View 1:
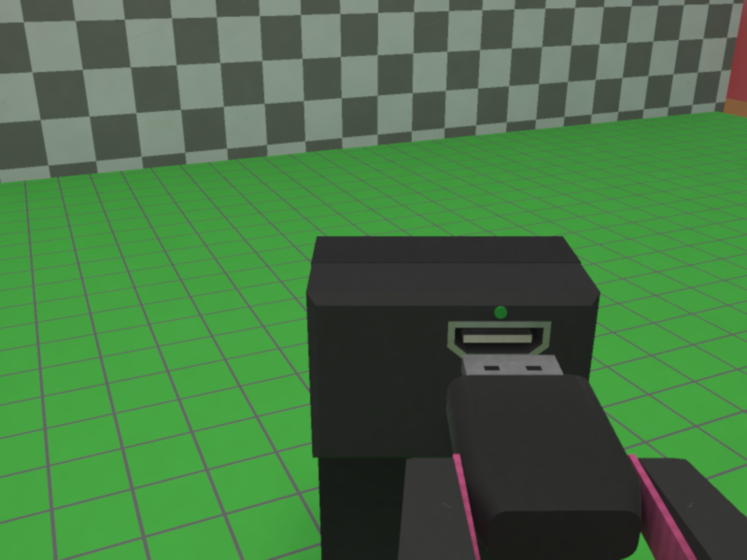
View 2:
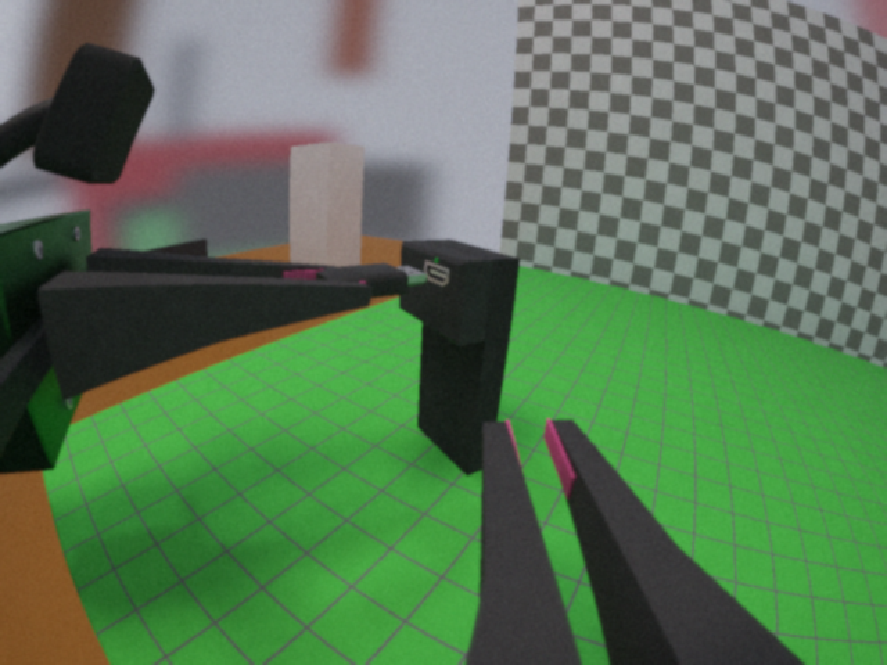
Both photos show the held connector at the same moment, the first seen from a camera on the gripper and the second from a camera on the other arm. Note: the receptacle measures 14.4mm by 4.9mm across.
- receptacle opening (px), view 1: (498, 341)
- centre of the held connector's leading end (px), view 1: (506, 367)
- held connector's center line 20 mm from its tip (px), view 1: (533, 444)
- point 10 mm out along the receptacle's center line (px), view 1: (508, 371)
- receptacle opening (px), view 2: (436, 273)
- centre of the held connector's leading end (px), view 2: (417, 275)
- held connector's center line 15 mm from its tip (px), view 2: (380, 279)
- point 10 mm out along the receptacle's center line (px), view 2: (413, 275)
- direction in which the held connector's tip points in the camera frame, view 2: [0.83, -0.16, 0.54]
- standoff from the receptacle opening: 8.5 mm
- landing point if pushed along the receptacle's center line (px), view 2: (436, 274)
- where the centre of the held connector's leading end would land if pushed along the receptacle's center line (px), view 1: (498, 341)

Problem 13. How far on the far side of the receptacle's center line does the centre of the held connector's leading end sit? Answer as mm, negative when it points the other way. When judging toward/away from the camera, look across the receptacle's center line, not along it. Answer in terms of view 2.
0.0
